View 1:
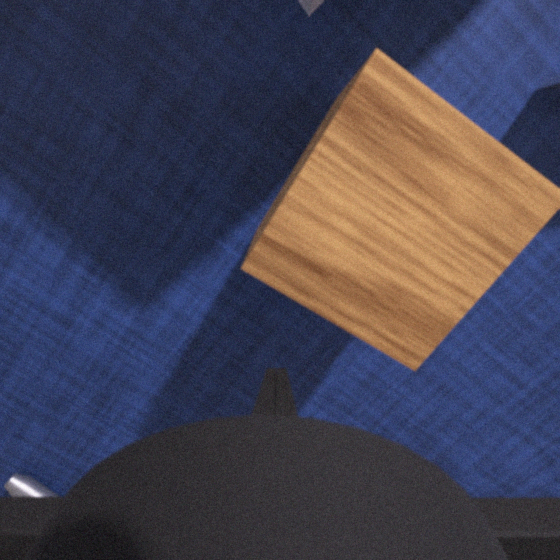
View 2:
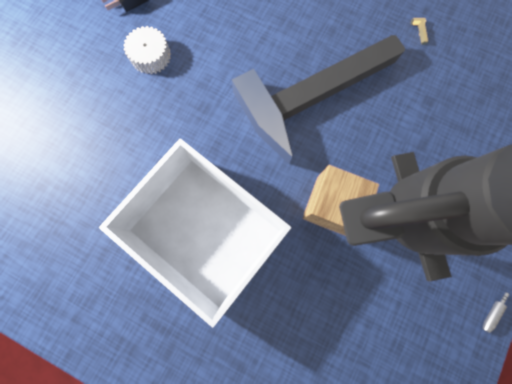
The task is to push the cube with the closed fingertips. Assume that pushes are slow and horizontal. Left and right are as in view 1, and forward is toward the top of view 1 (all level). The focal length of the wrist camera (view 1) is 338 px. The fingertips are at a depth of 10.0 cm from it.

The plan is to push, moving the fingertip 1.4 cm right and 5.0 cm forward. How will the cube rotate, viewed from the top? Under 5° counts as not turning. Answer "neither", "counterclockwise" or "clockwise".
clockwise

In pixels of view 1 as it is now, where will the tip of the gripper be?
(333, 201)

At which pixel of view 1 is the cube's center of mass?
(370, 216)

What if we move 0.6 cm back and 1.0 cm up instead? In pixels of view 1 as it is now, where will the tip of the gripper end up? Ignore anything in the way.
(276, 413)

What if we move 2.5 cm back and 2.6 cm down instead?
(278, 390)

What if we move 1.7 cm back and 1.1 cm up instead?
(276, 448)

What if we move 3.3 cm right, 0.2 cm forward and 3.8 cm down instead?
(362, 314)

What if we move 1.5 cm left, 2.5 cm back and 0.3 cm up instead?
(229, 445)

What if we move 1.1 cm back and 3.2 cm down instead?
(278, 349)

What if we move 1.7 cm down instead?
(277, 344)
